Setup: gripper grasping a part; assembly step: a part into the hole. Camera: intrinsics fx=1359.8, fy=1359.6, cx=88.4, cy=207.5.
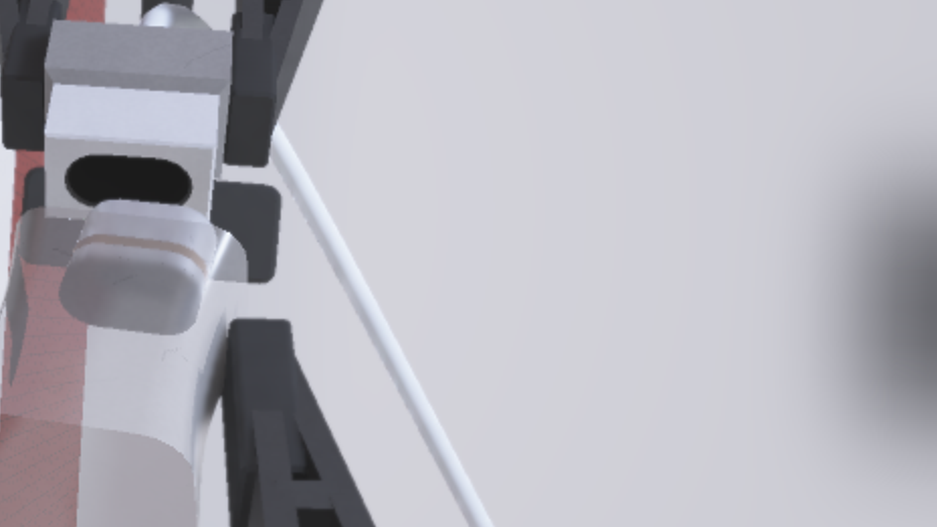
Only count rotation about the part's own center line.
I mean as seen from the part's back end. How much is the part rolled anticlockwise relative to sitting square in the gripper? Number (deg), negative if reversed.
6
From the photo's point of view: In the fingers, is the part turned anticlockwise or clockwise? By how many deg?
6° anticlockwise
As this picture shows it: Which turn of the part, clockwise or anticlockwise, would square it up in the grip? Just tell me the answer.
Clockwise
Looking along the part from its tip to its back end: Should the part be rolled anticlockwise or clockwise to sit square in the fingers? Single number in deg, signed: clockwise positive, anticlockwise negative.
-6
